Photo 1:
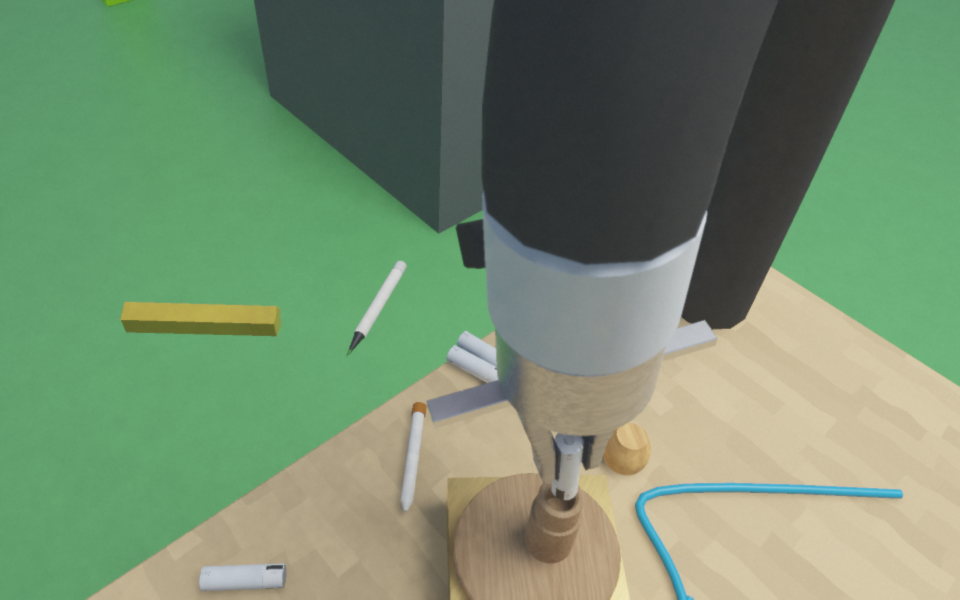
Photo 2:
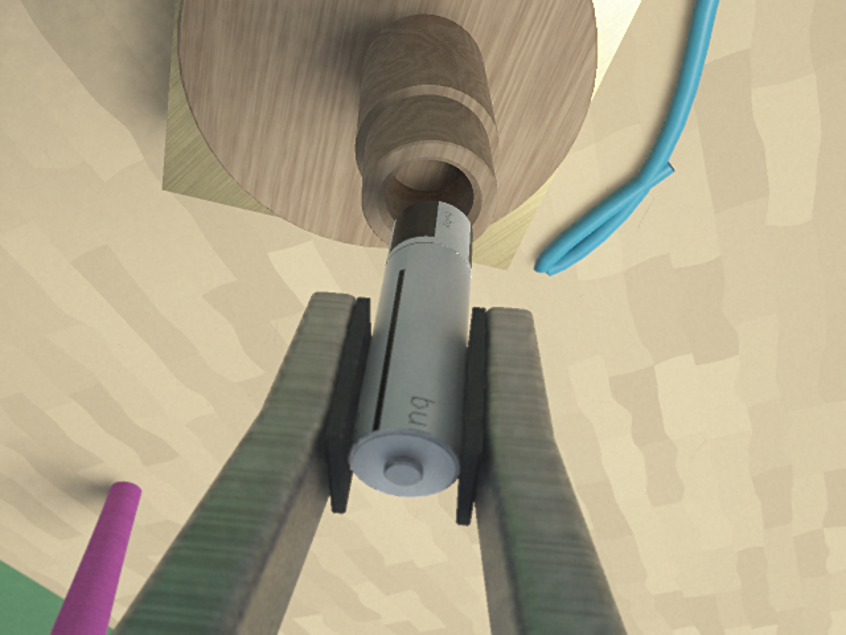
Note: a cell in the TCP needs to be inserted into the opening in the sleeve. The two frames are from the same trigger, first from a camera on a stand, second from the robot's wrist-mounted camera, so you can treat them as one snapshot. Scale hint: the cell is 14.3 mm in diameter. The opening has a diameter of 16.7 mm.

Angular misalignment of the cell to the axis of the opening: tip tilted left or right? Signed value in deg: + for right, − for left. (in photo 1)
+5
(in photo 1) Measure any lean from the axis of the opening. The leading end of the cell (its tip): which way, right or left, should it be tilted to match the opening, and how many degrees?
Left, 5°
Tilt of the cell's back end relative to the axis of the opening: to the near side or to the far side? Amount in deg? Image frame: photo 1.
near side, 3 deg
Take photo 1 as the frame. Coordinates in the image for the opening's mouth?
[561, 496]
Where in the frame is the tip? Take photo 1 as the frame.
[564, 488]
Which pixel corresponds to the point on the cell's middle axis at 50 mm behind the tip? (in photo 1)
[569, 440]
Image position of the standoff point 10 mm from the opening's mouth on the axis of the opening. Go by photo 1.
[563, 487]
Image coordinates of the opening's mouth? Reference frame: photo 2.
[429, 203]
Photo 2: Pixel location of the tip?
[432, 233]
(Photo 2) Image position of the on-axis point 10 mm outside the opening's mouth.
[431, 235]
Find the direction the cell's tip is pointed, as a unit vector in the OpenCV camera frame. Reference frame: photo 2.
[0.08, -0.67, 0.74]
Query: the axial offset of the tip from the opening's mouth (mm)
9.4 mm
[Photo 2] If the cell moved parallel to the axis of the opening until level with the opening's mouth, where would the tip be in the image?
[431, 203]
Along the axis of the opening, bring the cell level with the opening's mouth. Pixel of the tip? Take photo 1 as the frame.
[561, 496]
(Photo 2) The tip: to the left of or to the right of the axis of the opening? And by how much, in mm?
right, 0.3 mm
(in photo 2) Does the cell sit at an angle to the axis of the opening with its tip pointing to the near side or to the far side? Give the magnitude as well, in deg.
far side, 1 deg
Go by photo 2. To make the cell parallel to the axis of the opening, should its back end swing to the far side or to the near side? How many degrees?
far side, 1 deg
